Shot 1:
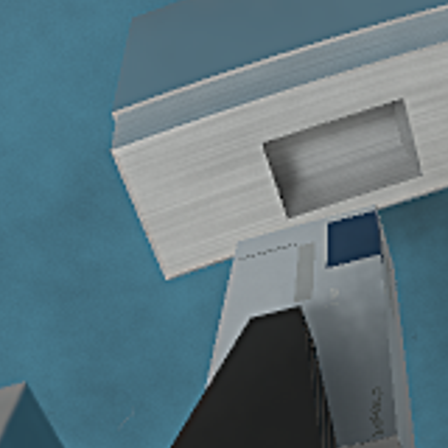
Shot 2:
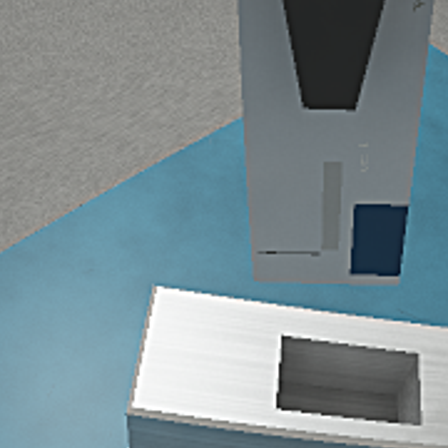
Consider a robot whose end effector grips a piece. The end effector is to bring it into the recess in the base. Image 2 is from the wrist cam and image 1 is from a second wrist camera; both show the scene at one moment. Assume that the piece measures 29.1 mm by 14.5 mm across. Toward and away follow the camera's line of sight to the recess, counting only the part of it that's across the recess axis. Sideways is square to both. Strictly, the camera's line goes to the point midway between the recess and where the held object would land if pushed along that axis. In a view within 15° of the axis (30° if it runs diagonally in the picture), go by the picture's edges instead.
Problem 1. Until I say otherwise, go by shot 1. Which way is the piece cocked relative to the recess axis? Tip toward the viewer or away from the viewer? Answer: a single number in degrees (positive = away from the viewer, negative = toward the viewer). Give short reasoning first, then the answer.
Tip at [316, 253]
30 mm back along its center line: [312, 331]
If it were straight, that would be at [342, 331]
The difference has a component of 9.9 px toward the viewer
At about 4.75 px/mm, that's 9.9 / 4.75 = 2.1 mm
Its back end leans asin(2.1 / 30) = 4° that way, so its tip points away from the viewer
Answer: 4
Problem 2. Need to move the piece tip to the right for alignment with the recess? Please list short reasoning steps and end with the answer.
Tip at [316, 253], recess at [344, 159]
Gap along the axis ≈ 44.4 mm
Pushed straight in, it lands at [288, 172]
Its miss has a component of 56.5 px to the left
Scale that way ≈ 4.0 px/mm
Offset = 56.5 / 4.0 = 14.1 mm
Answer: yes
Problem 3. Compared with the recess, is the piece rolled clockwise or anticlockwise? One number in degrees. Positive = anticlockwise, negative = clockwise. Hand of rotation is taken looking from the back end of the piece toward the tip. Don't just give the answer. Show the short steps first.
Across its tip, its midline runs from [249, 271] to [384, 235]
Matched to the recess, that would run from [248, 270] to [385, 236]
So it's rolled about 1° anticlockwise
Answer: 1
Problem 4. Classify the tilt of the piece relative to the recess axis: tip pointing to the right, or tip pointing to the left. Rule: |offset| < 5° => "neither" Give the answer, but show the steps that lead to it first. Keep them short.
Tip at [316, 253]
30 mm back along its center line: [312, 331]
If it were straight, that would be at [342, 331]
The difference has a component of 27.1 px to the left
At about 5.69 px/mm, that's 27.1 / 5.69 = 4.8 mm
Its back end leans asin(4.8 / 30) = 9° that way, so its tip points to the right
Answer: right
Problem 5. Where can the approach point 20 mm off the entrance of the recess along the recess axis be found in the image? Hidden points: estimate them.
[360, 190]
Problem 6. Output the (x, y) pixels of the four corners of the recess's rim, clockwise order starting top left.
[261, 143], [403, 98], [422, 175], [287, 219]
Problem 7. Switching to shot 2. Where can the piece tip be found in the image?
[326, 257]
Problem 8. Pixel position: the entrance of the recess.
[350, 380]
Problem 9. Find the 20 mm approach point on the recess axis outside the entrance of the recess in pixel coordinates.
[367, 336]
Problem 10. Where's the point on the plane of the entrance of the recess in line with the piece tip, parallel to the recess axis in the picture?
[294, 369]
